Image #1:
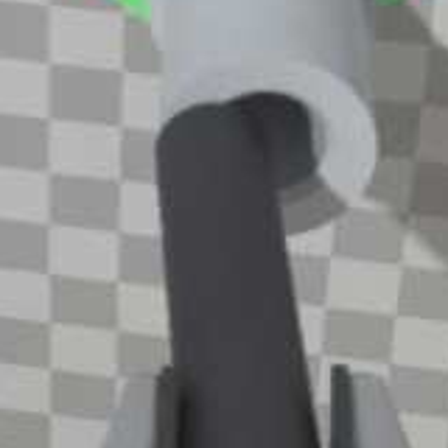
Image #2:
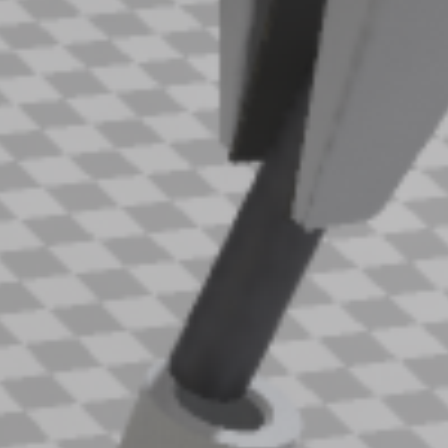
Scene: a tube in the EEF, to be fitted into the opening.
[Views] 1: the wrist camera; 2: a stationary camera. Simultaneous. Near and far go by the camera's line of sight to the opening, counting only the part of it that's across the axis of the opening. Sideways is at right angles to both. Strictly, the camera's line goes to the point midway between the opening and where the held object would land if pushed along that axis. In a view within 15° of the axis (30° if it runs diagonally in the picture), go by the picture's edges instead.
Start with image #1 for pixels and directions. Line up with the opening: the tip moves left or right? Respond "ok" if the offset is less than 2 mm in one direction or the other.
right
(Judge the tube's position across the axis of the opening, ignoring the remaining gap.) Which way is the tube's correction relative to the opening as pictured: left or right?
Right
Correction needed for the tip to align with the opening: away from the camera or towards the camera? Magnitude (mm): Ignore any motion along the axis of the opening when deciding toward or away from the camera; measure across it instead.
0 mm
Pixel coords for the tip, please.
(212, 150)
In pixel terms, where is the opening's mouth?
(266, 149)
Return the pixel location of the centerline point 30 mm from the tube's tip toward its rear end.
(242, 392)
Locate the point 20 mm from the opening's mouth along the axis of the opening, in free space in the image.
(270, 301)
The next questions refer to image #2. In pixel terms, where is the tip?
(207, 375)
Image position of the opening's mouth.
(223, 402)
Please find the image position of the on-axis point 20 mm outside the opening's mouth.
(276, 269)
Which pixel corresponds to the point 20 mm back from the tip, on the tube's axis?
(267, 251)
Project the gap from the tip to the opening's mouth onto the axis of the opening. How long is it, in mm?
1 mm
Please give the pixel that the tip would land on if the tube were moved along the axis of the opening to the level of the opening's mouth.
(205, 379)
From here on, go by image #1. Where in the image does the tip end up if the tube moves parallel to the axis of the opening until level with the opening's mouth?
(212, 145)
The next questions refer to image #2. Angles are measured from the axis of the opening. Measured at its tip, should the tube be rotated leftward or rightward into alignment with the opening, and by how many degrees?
Rightward, 3.4°
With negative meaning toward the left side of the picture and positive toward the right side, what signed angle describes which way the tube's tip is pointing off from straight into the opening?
-3.4°
